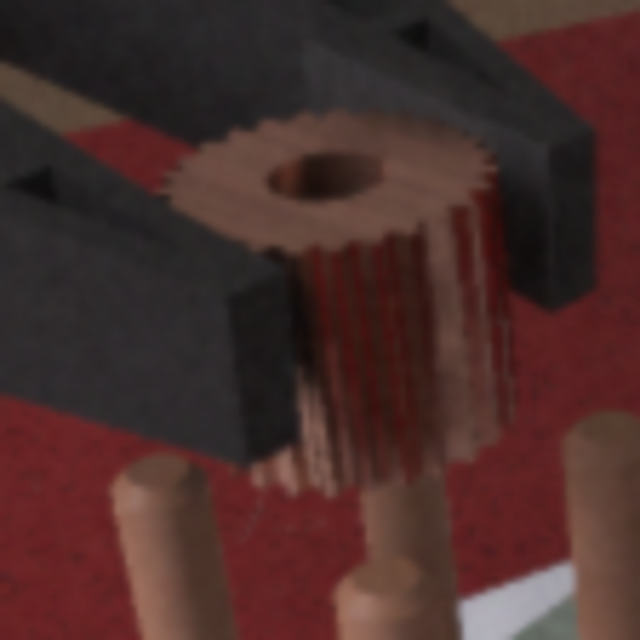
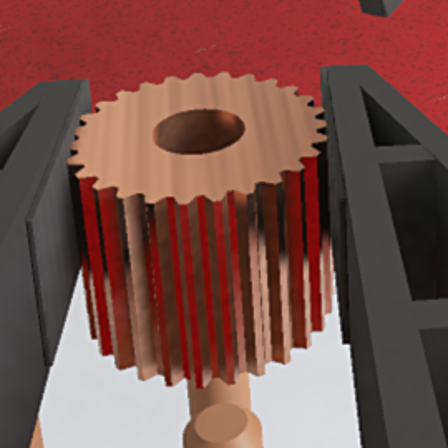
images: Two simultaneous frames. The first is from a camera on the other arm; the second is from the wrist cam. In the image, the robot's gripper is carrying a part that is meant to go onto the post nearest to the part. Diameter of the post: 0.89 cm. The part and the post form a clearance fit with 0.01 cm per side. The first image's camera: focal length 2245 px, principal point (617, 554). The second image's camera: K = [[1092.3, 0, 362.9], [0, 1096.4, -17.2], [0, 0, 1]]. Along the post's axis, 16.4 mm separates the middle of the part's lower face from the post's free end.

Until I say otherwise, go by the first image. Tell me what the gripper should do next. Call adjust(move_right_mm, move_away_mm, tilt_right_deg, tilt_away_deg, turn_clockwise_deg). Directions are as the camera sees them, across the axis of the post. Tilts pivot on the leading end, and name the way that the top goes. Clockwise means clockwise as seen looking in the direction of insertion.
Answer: adjust(0.1, 0.1, 0, 0, 0)
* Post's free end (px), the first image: (385, 576)
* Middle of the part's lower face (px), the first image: (360, 410)
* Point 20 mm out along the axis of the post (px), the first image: (355, 370)
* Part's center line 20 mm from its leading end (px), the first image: (327, 181)
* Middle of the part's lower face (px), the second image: (212, 301)
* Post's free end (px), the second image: (221, 422)
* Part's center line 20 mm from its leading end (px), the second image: (199, 135)
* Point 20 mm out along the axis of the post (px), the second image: (209, 273)
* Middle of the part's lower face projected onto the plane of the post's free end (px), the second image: (222, 422)
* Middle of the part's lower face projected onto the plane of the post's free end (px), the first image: (384, 576)
